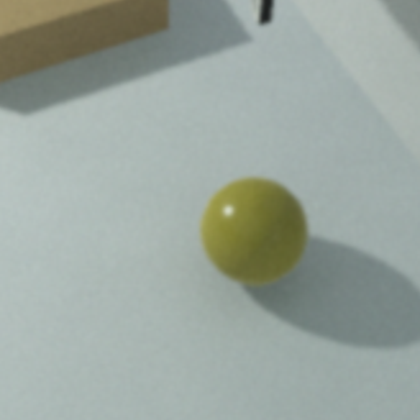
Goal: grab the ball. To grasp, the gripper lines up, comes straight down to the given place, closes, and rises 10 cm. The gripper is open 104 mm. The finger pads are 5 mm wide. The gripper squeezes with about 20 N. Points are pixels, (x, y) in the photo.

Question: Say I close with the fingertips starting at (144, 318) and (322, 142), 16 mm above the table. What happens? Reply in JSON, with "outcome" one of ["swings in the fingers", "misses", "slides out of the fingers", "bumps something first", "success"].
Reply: {"outcome": "success"}
